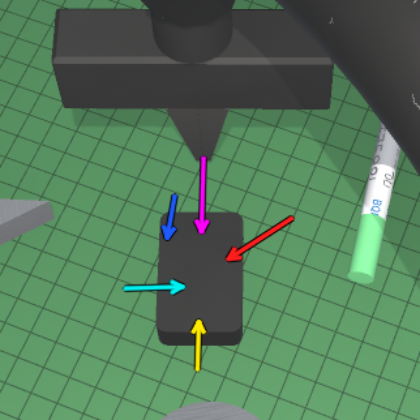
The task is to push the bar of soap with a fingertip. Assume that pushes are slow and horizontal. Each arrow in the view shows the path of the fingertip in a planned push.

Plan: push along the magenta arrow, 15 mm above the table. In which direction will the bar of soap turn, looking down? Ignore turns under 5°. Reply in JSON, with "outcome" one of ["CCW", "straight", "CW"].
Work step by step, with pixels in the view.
The push goes from (203, 158) to (201, 231).
In the view, it goes mostly down.
The center of mass is at (200, 278).
The push's line passes through the center of mass.
Pushing down, through the center of mass, slides it with almost no turn.
Answer: {"outcome": "straight"}
